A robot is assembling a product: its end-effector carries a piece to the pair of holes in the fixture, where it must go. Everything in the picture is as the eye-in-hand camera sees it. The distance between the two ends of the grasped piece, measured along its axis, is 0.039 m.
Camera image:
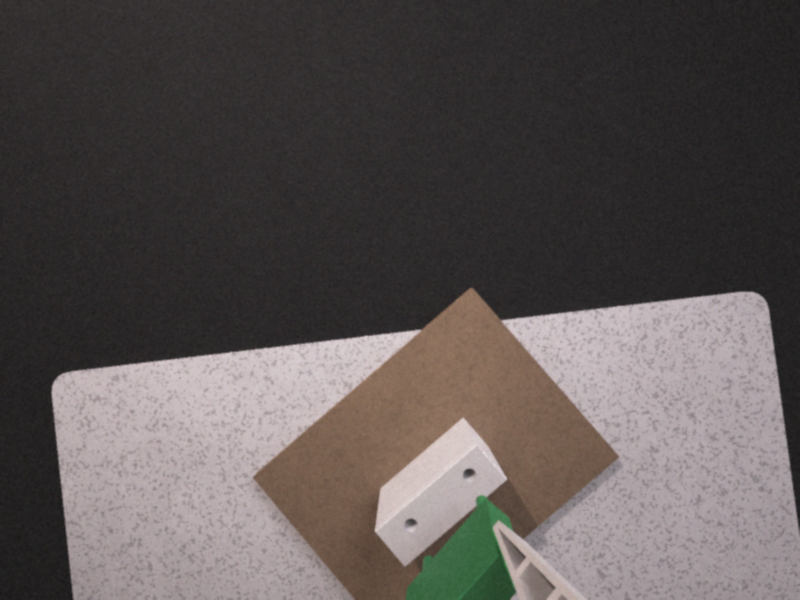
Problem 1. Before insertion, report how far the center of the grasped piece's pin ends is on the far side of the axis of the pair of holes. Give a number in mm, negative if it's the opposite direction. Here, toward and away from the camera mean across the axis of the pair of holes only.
7.5
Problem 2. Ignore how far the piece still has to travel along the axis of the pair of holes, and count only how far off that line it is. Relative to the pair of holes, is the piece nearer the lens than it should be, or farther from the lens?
Farther
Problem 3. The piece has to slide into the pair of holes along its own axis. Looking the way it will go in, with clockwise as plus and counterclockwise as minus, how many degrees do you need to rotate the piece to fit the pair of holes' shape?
+11°
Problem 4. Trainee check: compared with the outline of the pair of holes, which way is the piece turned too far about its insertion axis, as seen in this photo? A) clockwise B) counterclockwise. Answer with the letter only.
B
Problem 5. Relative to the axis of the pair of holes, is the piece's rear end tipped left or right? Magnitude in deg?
left, 7°
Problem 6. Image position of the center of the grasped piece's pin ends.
[455, 531]
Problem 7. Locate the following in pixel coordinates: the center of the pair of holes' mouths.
[440, 500]
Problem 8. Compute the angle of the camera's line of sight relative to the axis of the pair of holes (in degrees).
35°
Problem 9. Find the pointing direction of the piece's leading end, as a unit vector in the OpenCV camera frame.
[0.14, -0.01, 0.99]
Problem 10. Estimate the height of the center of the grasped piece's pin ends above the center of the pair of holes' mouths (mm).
11.5 mm
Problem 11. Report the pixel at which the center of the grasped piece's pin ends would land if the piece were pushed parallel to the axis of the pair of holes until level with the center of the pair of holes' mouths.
[451, 513]
